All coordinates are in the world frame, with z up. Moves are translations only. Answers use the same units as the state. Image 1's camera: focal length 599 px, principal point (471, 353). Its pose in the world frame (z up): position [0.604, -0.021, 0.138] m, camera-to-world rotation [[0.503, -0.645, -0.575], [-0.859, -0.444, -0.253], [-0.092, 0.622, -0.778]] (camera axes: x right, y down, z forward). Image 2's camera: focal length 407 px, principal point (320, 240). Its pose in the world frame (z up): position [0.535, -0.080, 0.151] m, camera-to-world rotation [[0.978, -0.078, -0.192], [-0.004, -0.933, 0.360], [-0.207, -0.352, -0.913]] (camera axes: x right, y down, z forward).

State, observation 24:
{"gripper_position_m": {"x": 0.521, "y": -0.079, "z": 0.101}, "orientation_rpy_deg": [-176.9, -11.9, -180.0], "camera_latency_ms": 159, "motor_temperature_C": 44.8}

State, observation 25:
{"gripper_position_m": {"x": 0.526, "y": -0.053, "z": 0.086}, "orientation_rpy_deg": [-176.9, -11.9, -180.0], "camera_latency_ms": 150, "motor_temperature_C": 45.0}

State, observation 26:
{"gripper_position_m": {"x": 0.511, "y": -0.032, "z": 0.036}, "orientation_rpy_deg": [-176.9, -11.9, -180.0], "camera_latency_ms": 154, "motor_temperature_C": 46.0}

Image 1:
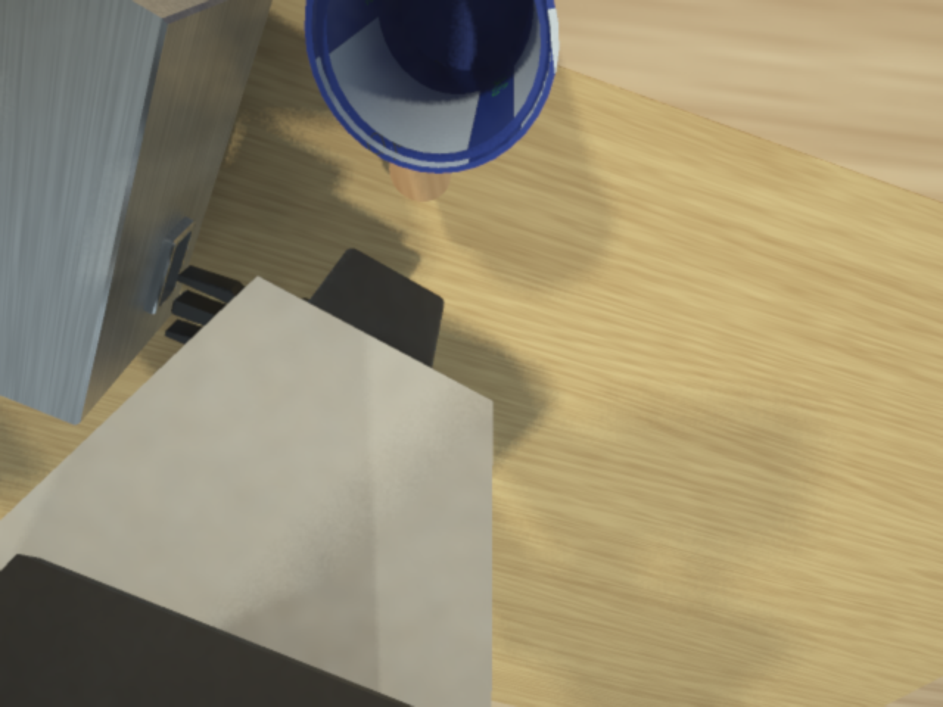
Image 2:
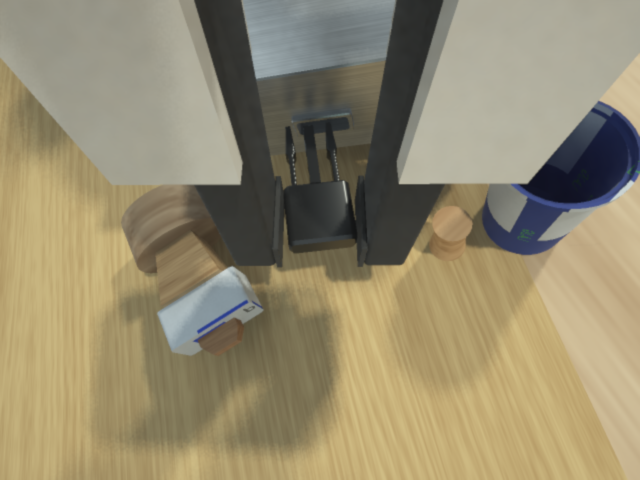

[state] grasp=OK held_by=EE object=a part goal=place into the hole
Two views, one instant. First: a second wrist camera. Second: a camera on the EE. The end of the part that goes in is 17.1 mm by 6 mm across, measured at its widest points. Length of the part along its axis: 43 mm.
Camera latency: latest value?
154 ms
